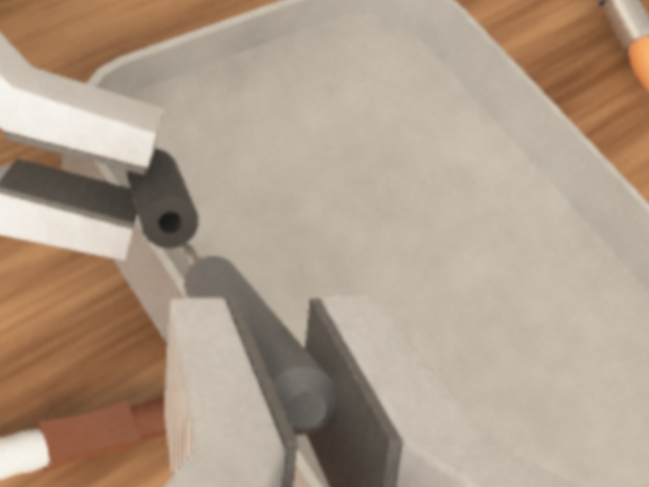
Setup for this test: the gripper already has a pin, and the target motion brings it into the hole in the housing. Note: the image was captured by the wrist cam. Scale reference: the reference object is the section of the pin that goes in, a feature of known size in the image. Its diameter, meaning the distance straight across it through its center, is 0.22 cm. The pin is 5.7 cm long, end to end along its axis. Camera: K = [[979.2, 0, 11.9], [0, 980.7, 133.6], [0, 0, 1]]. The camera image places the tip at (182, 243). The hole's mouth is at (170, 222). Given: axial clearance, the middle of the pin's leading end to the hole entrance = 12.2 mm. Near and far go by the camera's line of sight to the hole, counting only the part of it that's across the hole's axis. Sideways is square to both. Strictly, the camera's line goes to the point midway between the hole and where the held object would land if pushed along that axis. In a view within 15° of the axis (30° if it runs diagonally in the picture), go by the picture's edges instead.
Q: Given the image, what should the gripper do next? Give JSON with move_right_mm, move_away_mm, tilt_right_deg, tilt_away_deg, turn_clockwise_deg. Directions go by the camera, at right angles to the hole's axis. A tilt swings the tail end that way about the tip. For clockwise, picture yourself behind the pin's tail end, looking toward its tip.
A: {"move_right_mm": -0.8, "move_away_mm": 1.8, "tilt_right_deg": -7, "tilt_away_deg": 6, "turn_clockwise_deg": 0}
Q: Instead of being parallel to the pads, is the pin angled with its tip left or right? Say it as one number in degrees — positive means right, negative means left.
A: -4
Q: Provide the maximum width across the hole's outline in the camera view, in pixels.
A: 25
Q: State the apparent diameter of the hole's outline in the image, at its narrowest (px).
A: 22
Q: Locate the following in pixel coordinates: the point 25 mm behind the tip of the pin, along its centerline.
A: (225, 300)
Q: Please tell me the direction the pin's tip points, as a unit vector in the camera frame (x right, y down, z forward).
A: [-0.08, -0.22, 0.97]
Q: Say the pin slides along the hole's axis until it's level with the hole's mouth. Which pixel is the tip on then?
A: (171, 212)
